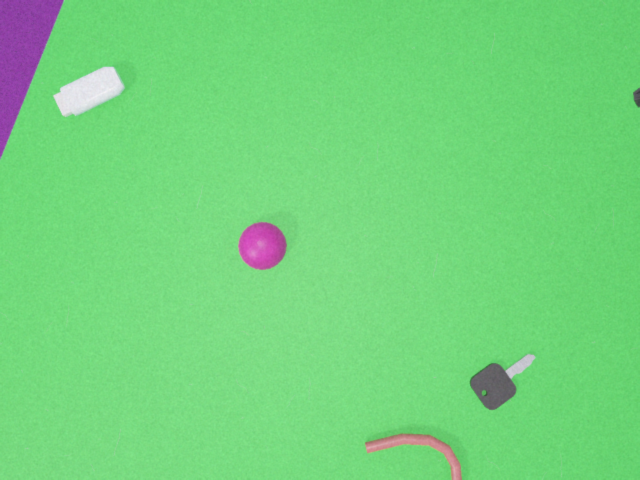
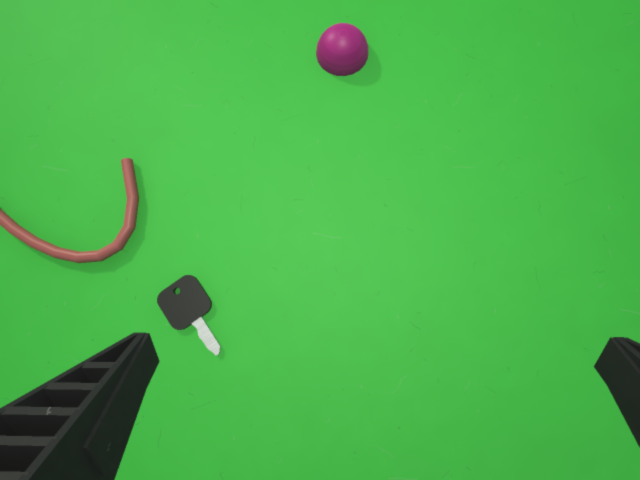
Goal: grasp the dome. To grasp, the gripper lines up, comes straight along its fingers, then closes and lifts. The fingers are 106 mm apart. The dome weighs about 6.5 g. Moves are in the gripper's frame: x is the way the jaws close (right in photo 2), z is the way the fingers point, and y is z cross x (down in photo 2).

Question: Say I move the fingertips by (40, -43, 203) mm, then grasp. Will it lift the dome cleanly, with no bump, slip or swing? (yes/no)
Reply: no

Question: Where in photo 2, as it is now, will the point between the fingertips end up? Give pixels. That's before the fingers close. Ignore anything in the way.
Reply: (411, 48)

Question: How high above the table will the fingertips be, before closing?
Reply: 11 mm
